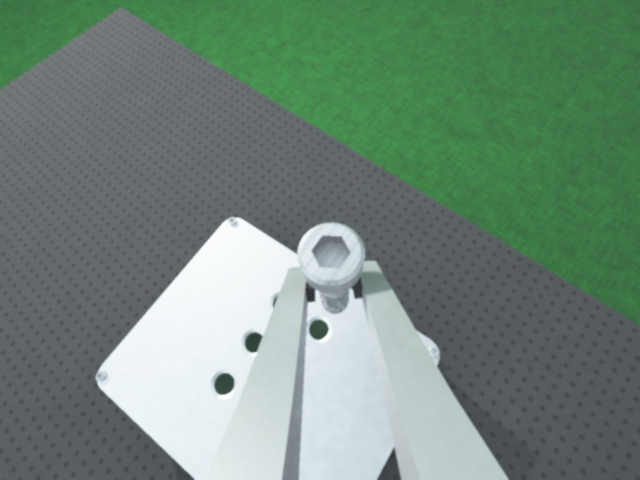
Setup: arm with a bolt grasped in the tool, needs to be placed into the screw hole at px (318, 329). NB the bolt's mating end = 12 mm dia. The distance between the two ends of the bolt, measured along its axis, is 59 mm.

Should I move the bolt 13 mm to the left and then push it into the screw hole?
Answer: Yes. It's already straight, so go ahead.
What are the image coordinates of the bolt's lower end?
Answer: [334, 300]
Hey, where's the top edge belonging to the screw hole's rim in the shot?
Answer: [318, 319]
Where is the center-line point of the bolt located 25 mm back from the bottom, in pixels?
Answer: [333, 285]
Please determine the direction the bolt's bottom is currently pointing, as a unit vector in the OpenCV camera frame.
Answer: [0.06, 0.39, 0.92]
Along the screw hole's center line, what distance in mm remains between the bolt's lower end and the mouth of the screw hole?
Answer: Unclear when looking along the axis: roughly 63 to 87 mm. A look from the side would help.
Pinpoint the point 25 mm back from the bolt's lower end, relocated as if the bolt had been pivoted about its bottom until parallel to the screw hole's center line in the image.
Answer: [333, 285]
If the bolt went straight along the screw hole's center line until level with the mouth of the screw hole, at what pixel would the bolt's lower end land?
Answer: [337, 328]
